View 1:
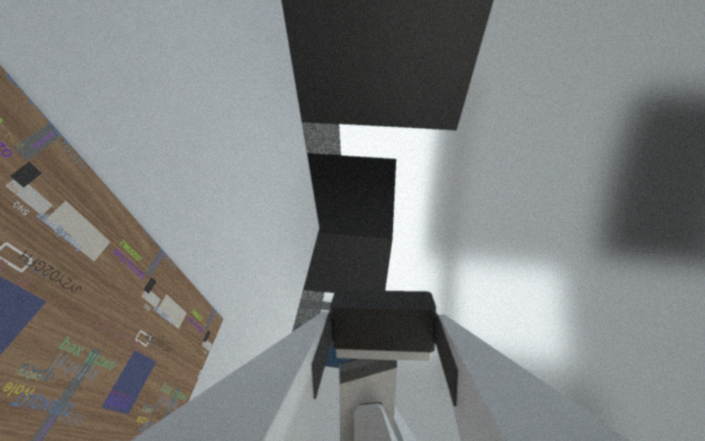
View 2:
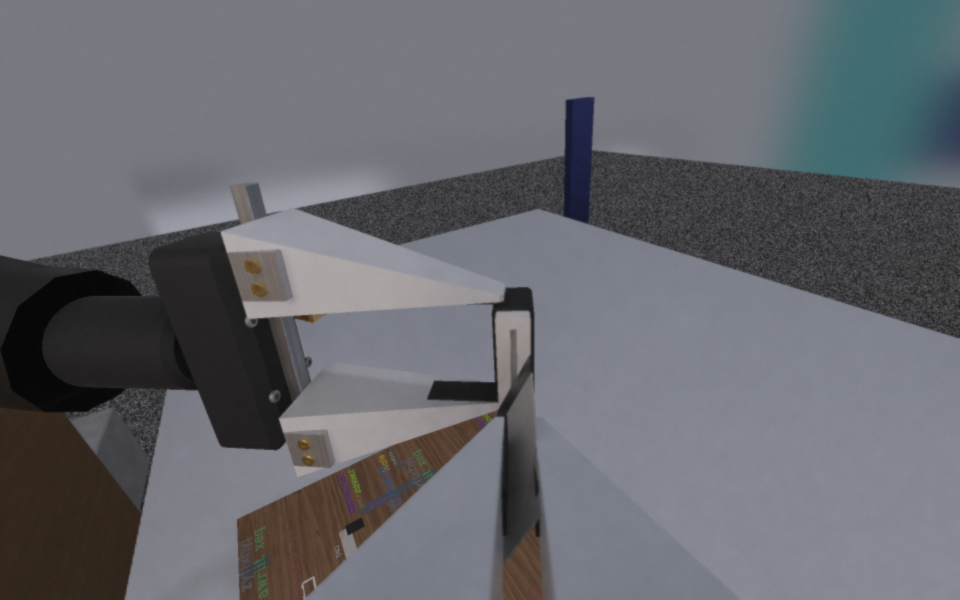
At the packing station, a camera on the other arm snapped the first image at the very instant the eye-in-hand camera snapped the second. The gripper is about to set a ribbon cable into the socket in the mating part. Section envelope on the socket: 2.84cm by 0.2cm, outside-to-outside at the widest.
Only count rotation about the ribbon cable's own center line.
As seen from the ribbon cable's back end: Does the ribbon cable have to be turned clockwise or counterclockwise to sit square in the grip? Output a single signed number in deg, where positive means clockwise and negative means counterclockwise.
-26

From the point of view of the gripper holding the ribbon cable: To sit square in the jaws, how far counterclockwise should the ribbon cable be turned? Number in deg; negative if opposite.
26

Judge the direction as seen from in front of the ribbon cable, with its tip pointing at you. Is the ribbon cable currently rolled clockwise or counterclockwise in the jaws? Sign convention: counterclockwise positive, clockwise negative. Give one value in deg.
26
